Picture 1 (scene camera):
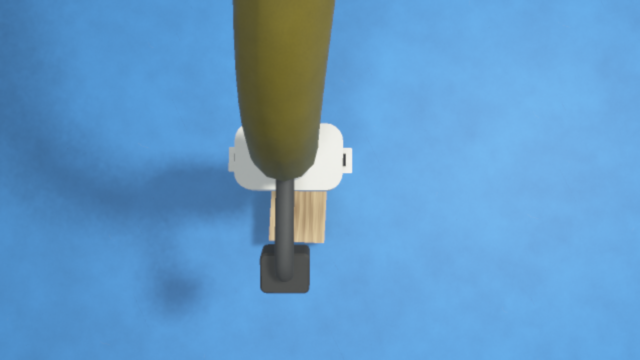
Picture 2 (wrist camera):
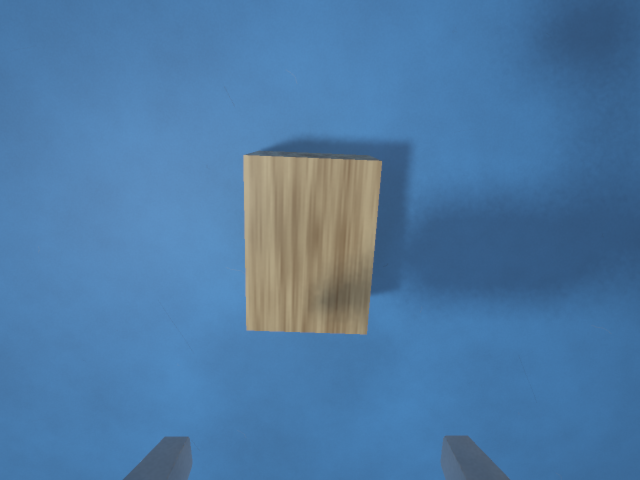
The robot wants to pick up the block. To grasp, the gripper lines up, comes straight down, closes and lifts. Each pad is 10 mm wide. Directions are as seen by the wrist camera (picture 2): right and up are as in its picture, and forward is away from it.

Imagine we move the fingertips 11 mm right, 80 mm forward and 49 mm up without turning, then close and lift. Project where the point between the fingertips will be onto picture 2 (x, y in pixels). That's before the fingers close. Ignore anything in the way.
[340, 255]

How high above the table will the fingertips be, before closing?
21 mm

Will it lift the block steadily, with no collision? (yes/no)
no

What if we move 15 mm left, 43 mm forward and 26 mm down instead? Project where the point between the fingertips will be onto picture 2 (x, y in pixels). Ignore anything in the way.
[279, 452]

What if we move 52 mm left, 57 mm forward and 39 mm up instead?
[197, 280]
